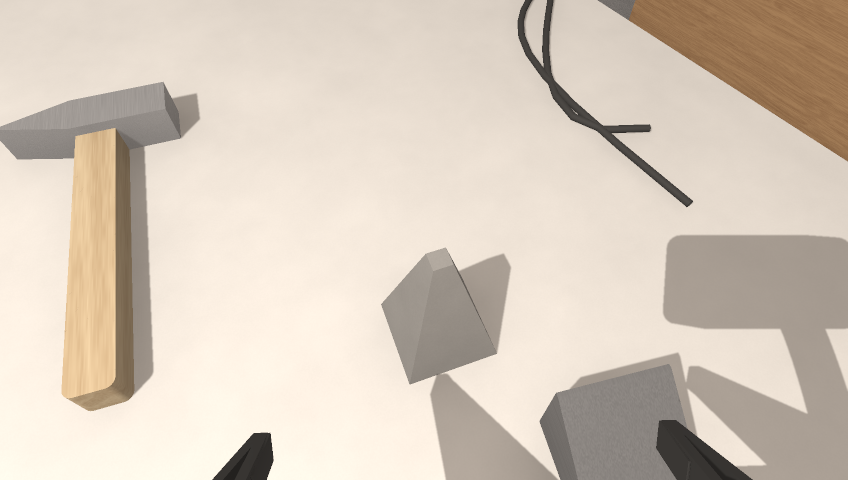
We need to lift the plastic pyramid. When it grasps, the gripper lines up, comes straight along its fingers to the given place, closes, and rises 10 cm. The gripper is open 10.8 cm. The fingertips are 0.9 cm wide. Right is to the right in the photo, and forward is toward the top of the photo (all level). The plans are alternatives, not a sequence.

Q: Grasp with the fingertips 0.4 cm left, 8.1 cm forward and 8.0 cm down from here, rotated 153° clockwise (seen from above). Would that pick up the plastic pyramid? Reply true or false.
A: true

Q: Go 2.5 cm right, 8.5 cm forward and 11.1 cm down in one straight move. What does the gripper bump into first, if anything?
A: The solid steel wedge

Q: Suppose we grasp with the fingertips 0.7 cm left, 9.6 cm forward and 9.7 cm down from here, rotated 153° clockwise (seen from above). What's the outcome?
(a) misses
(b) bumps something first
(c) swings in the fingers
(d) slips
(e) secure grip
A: e

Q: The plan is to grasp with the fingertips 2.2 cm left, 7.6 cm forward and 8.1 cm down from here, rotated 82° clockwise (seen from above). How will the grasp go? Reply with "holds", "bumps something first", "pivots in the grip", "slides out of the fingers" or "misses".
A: slides out of the fingers

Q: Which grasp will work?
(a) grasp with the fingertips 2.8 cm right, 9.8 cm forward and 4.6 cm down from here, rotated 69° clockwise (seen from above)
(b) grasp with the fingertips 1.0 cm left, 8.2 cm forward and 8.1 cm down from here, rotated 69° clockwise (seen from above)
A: (b)

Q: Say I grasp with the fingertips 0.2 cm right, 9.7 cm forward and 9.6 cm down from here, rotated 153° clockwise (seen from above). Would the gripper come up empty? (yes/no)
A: no

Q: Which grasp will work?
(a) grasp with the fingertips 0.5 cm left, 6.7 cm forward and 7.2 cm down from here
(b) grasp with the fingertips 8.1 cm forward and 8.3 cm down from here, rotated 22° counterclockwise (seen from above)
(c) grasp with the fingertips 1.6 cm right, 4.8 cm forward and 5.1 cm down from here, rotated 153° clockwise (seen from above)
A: (b)

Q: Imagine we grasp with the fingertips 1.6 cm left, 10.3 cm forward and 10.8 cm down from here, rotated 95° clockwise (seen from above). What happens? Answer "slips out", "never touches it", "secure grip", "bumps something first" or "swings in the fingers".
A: bumps something first
